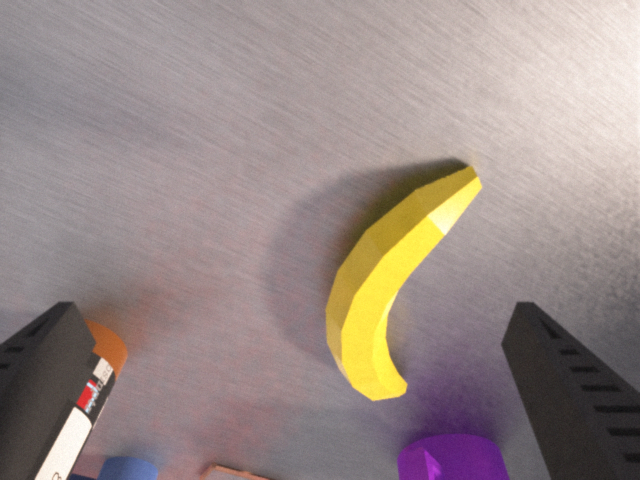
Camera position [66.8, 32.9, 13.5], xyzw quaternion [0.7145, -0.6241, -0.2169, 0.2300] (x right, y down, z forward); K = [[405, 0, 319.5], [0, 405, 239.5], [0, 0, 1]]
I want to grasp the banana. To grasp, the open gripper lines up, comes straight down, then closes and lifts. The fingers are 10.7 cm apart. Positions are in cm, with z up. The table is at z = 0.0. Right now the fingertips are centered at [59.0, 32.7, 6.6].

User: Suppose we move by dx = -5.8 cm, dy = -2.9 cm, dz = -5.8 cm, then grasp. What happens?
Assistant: It's held firmly, and lifts cleanly.

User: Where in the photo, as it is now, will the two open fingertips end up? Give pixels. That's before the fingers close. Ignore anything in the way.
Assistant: [238, 317] and [472, 318]
